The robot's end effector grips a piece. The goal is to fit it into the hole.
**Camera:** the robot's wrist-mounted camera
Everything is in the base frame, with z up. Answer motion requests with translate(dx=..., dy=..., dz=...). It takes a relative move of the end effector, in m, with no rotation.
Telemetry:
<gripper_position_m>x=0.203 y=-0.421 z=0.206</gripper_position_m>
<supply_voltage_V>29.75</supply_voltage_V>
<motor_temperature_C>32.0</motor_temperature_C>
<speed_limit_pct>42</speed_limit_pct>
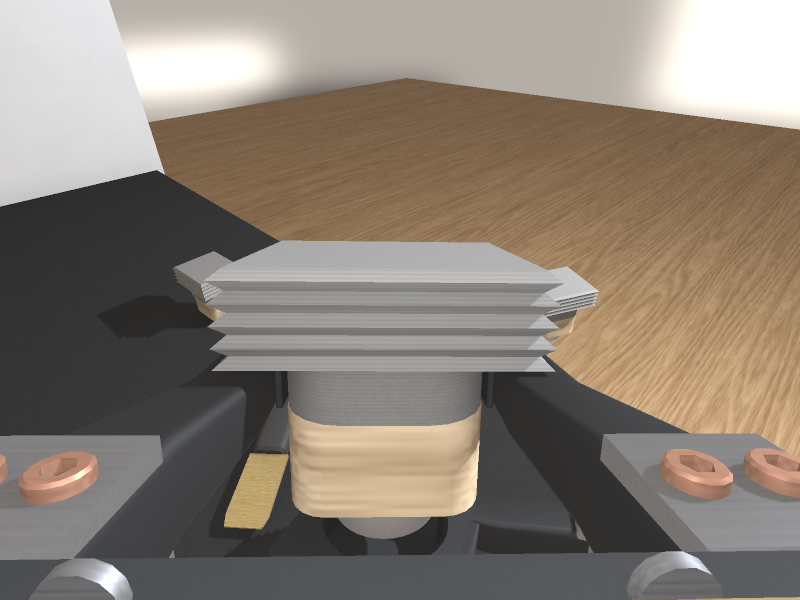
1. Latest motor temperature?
32.0 C
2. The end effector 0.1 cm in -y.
translate(dx=0.000, dy=-0.001, dz=0.000)
